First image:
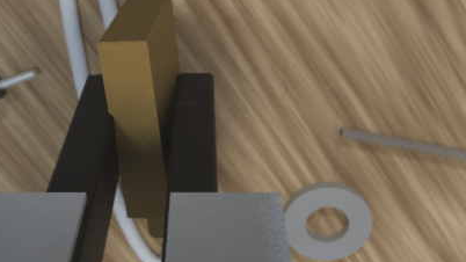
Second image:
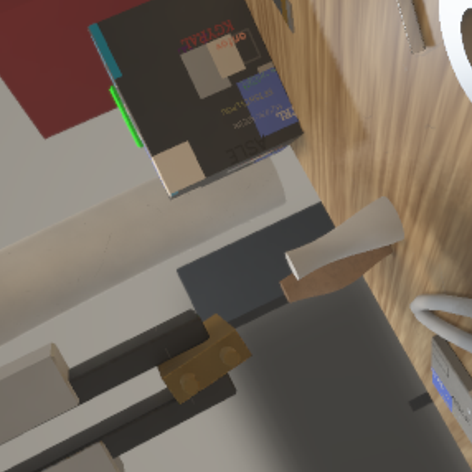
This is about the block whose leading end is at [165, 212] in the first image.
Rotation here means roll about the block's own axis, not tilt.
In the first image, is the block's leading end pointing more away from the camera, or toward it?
away
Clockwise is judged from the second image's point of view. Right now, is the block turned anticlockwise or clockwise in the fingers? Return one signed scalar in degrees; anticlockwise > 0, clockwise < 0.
7
